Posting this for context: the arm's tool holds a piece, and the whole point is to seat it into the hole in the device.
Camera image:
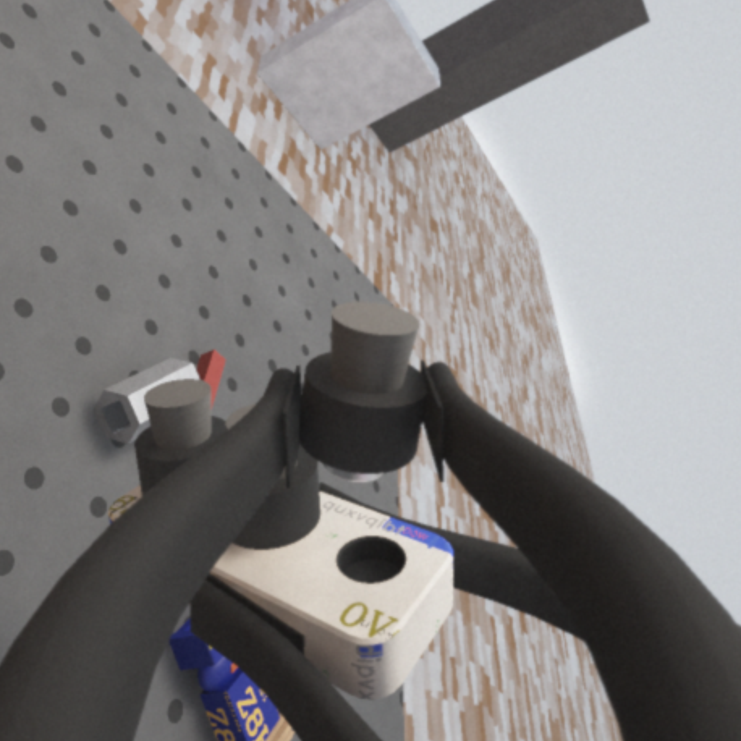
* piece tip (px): (353, 463)
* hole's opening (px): (371, 558)
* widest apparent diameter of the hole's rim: 65 px
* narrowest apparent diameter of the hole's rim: 44 px
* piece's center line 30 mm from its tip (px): (370, 349)
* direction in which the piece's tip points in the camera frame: [-0.13, 0.95, 0.30]
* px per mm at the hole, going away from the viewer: 2.6
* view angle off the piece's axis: 57°
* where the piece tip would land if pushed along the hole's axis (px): (358, 567)
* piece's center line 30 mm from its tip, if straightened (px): (348, 346)
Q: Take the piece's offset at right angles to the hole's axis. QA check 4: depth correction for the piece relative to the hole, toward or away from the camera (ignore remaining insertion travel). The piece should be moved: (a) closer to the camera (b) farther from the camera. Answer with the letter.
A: b
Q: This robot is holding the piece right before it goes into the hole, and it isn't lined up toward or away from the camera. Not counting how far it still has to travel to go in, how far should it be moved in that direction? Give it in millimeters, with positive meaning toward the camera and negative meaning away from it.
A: -3.1 mm
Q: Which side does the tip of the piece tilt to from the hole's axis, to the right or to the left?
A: left
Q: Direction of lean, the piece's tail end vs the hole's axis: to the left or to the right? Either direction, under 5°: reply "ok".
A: right
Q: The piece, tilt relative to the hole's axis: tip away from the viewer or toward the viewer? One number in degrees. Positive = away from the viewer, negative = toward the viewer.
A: 2
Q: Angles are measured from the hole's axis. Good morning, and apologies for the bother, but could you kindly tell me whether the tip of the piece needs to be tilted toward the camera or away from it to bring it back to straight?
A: Toward
